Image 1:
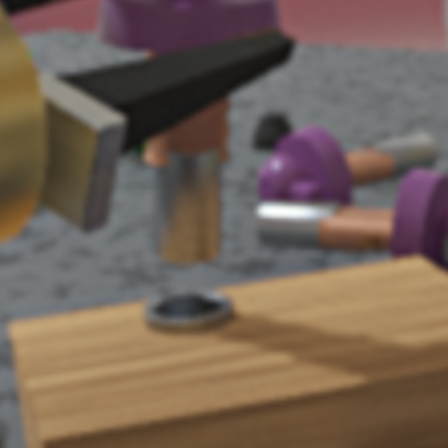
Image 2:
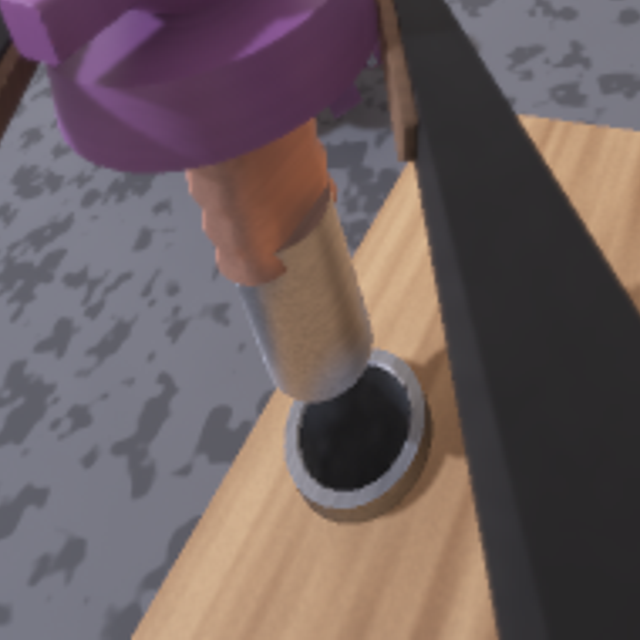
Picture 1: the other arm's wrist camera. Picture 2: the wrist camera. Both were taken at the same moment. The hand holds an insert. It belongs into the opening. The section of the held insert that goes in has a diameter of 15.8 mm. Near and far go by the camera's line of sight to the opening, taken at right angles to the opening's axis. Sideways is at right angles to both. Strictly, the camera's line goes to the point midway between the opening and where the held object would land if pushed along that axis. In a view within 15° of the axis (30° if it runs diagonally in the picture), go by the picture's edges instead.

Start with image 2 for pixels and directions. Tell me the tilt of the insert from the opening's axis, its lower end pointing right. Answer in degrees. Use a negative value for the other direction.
-6.6
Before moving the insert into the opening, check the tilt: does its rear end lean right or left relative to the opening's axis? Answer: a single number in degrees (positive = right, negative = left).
6.6
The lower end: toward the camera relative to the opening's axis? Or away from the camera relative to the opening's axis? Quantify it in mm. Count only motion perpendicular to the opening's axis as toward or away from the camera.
away, 2 mm
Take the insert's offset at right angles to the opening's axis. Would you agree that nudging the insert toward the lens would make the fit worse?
No
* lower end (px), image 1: (187, 252)
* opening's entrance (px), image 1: (187, 305)
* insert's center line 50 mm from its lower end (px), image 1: (188, 40)
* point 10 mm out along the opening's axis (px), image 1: (184, 265)
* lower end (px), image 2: (320, 348)
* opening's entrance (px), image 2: (353, 421)
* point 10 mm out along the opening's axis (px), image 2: (328, 374)
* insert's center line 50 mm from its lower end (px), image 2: (222, 56)
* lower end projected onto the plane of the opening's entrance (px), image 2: (352, 409)
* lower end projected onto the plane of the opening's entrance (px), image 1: (192, 303)
